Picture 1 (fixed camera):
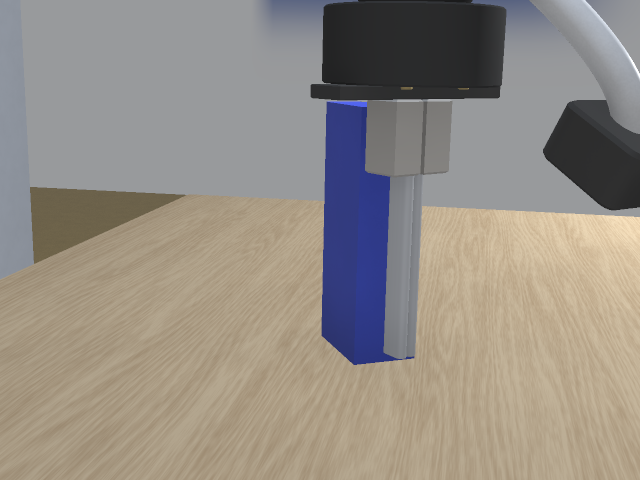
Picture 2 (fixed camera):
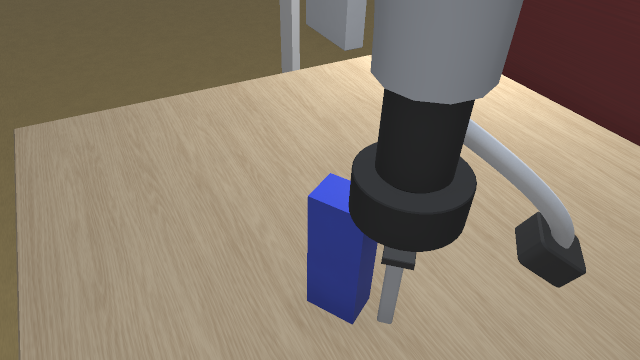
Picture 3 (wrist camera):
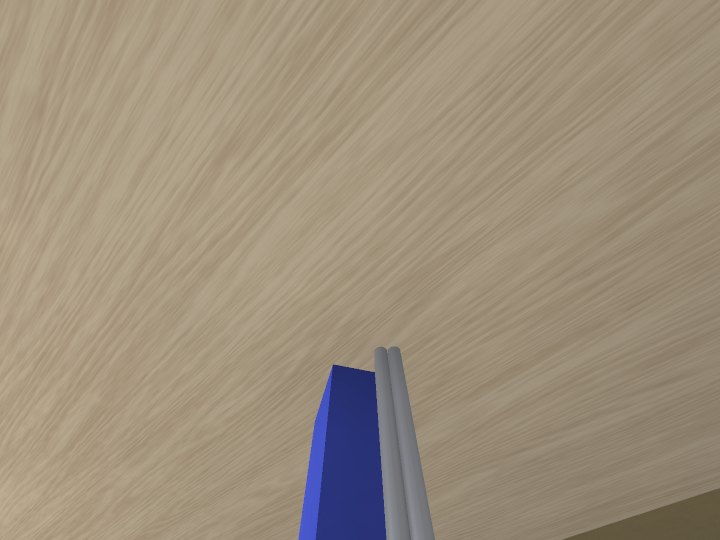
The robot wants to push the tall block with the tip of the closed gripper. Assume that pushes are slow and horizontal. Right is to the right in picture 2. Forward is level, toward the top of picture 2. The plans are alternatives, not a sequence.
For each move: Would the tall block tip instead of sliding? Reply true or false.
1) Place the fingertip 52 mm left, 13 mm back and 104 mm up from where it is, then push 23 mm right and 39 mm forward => true
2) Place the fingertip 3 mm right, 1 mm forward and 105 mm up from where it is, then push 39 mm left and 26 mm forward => true
